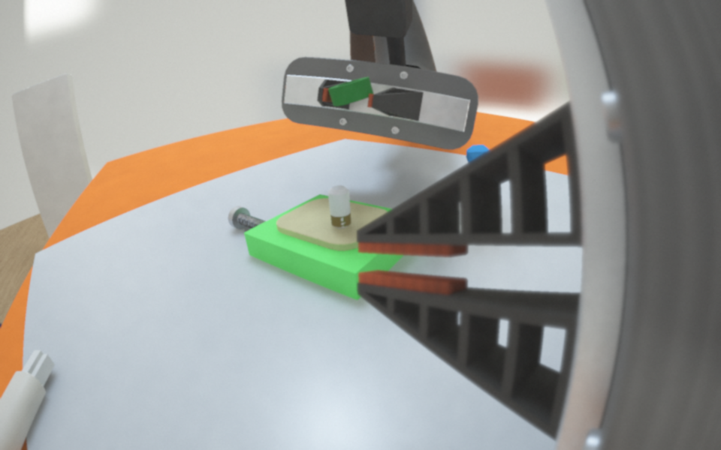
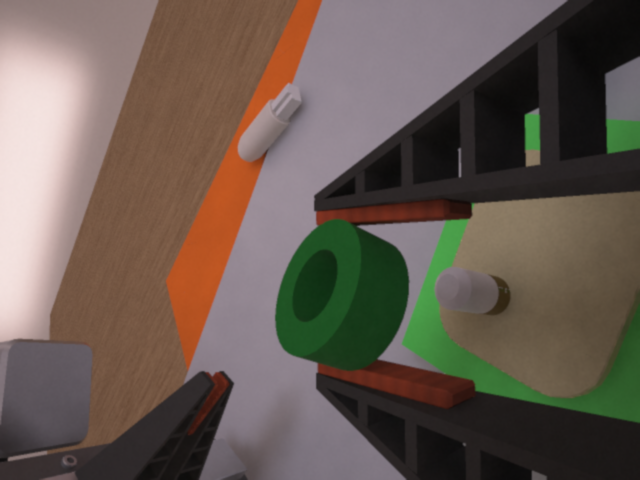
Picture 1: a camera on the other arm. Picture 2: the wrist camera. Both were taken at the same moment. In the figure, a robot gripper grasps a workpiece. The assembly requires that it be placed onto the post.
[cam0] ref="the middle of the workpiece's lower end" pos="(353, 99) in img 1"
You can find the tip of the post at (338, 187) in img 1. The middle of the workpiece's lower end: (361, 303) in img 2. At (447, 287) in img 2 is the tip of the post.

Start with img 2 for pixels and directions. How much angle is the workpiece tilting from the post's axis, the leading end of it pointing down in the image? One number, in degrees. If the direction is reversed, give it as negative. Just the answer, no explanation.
11

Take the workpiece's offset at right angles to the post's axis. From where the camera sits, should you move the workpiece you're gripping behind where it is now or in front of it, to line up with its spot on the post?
Behind

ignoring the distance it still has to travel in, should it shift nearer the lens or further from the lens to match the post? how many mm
further from the lens, 14.8 mm

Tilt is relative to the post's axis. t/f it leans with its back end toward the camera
false

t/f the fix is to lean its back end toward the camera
true

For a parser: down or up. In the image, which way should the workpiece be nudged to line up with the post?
up

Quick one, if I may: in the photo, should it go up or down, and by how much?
Up, 5.4 mm

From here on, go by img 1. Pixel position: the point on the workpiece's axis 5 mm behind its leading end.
(350, 90)

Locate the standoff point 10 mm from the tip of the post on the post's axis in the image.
(336, 167)

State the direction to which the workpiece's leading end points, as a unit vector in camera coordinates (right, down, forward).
[0.28, 0.84, 0.46]

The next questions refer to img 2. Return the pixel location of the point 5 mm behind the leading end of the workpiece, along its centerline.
(335, 293)

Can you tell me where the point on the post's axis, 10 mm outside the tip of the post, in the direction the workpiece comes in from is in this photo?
(419, 282)

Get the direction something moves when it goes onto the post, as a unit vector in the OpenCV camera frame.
[0.78, 0.17, 0.60]

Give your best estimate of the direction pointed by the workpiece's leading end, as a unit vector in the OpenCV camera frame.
[0.80, 0.36, 0.48]

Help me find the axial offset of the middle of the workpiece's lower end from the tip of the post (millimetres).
40.8

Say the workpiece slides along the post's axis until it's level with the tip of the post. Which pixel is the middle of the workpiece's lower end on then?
(503, 321)

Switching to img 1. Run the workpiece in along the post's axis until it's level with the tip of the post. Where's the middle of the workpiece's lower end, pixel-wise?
(358, 178)
